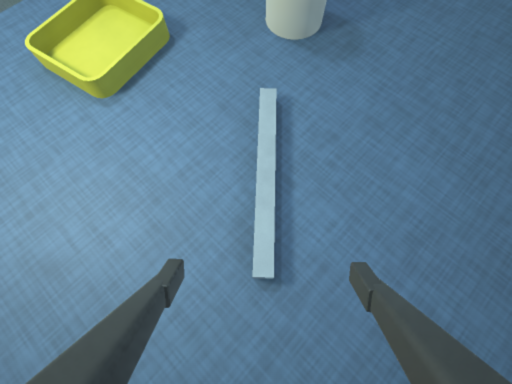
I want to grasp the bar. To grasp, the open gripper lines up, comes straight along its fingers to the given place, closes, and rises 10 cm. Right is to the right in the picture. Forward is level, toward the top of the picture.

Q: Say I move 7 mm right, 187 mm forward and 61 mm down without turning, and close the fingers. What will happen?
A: The fingers miss it, and close on air.

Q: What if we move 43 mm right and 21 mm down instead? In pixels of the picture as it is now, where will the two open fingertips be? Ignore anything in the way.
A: [261, 272] and [408, 274]

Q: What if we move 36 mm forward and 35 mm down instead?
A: [201, 221] and [328, 223]
